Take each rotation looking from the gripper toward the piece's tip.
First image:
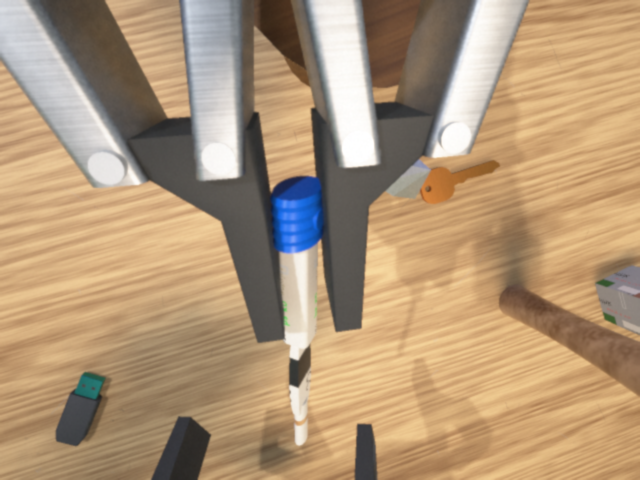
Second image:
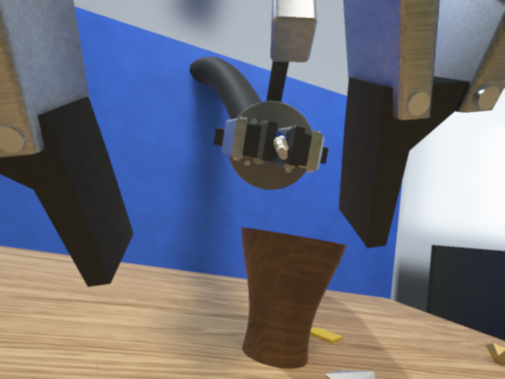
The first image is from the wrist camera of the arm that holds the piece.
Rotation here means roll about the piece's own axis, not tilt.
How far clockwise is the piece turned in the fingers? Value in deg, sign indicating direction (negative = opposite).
30
